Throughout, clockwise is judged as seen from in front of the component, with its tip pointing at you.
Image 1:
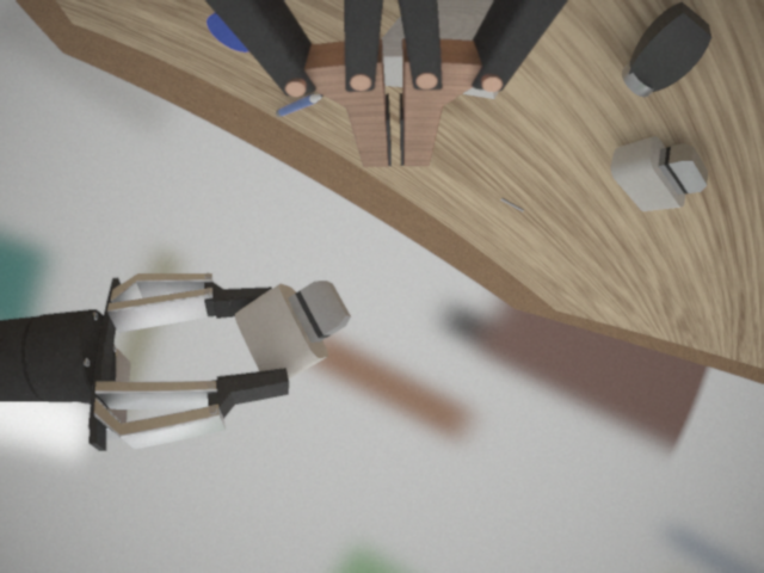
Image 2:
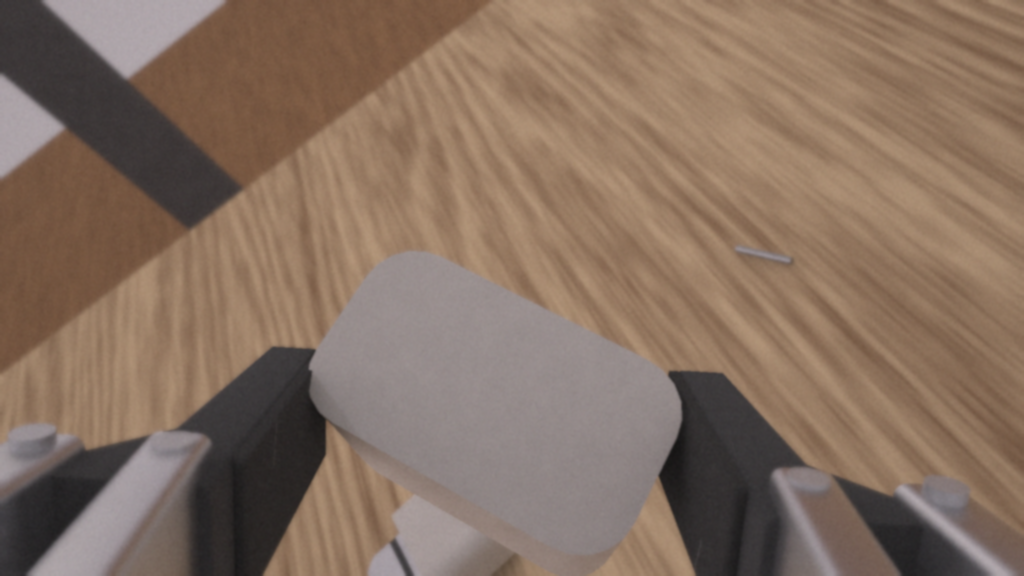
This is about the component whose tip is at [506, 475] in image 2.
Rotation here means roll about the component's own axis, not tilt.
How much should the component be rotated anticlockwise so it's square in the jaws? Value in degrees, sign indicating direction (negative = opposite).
-26
